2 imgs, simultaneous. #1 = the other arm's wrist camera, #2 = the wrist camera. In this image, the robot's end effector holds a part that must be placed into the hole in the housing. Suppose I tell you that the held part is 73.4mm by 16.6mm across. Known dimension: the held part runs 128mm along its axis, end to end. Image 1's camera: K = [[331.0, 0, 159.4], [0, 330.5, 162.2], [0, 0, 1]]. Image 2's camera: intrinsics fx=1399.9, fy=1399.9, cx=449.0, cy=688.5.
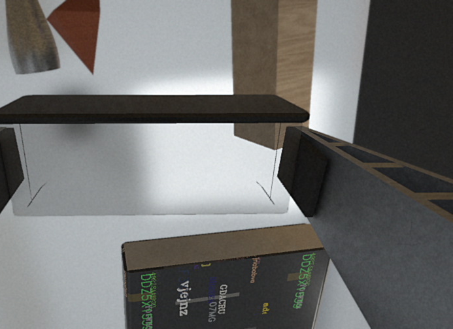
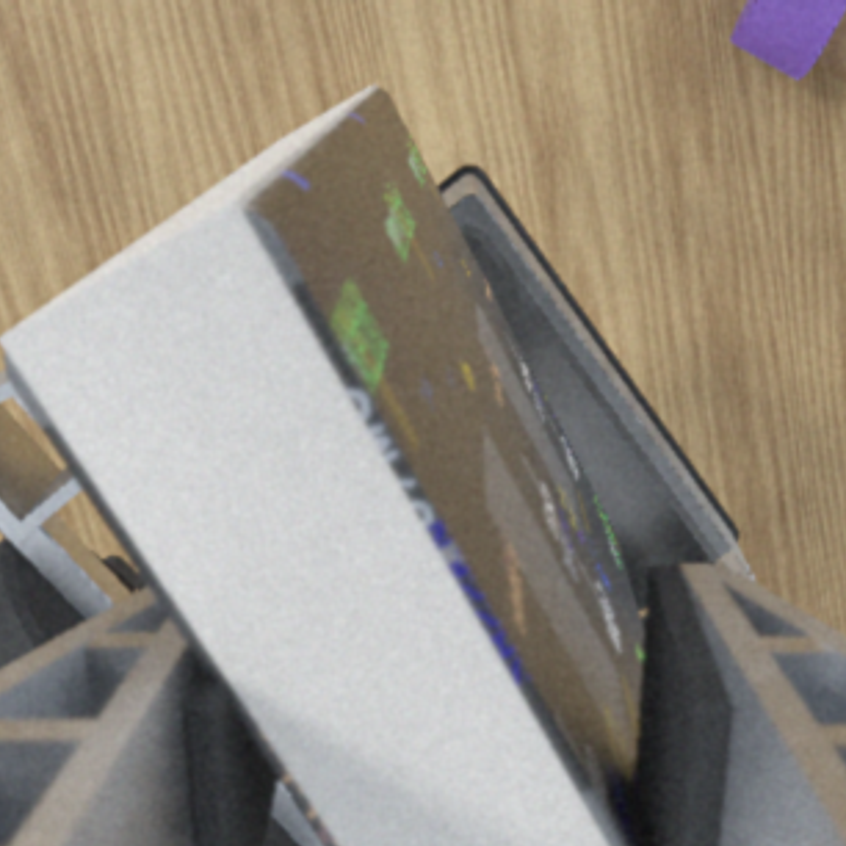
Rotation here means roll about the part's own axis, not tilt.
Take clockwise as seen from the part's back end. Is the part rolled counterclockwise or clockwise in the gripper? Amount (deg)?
counterclockwise, 29°
